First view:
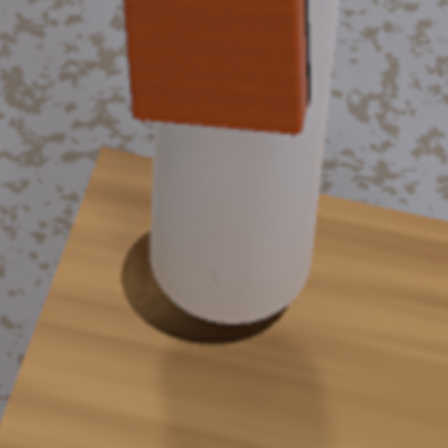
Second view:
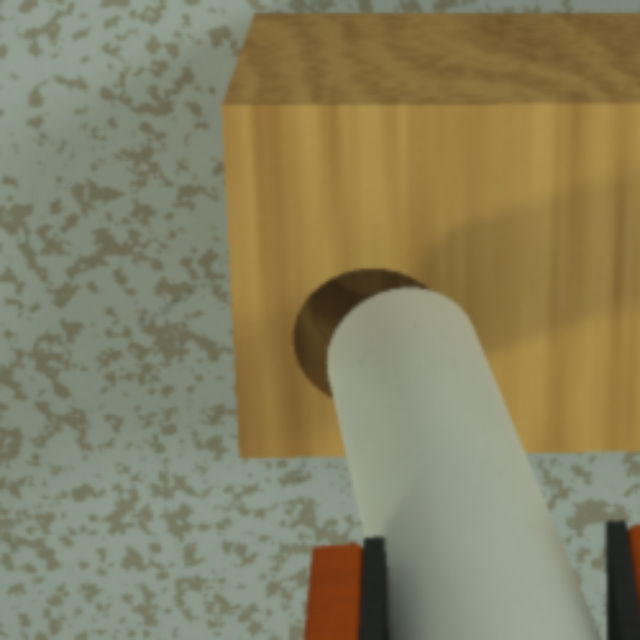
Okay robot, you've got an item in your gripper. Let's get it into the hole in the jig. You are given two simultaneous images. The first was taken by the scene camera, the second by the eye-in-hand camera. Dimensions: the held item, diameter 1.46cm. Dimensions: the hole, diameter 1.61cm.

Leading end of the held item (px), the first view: (230, 253)
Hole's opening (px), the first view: (207, 279)
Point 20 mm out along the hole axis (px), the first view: (221, 126)
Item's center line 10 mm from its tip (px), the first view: (235, 192)
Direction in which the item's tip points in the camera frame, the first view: [0.00, 0.64, 0.77]
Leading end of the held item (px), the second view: (402, 356)
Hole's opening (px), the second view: (372, 339)
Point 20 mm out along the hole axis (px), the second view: (363, 452)
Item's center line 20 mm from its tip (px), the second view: (439, 472)
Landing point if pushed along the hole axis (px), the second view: (404, 317)
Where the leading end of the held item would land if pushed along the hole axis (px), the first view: (225, 310)

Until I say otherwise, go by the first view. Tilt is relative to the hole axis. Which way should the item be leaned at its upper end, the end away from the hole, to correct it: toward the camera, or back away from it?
Back away from it

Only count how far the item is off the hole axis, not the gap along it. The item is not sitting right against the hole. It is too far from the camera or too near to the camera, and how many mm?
Too near to the camera, by 3.6 mm.

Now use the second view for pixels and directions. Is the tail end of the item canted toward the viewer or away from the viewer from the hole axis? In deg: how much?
1.5 degrees toward

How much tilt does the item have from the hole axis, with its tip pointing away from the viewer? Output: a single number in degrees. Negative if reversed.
1.5
